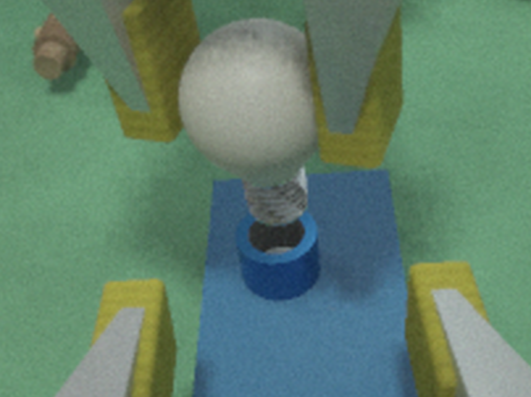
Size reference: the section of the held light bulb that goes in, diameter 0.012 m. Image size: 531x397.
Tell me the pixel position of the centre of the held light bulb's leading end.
[278, 203]
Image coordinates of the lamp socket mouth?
[276, 232]
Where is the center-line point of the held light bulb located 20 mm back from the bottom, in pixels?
[264, 130]
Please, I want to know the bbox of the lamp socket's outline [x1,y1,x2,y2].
[247, 212, 304, 253]
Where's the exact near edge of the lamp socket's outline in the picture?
[278, 253]
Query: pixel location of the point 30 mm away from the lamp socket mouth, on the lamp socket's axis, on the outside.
[262, 129]
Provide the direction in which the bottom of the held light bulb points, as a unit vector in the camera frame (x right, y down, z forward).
[0.12, 0.64, 0.76]
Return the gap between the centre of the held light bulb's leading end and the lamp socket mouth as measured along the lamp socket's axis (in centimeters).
2.29
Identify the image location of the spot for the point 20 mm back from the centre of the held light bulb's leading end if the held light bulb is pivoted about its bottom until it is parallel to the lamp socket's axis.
[268, 121]
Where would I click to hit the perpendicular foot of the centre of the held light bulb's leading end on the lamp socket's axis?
[266, 156]
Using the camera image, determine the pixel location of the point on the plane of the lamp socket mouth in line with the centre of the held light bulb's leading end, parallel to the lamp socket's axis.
[288, 279]
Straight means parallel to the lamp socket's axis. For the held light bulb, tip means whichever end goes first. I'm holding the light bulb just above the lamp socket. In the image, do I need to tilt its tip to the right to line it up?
No
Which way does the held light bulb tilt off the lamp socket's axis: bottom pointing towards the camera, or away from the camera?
away
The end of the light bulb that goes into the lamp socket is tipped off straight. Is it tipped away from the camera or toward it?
away
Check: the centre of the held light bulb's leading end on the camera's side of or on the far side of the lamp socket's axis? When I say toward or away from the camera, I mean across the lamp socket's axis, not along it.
camera's side
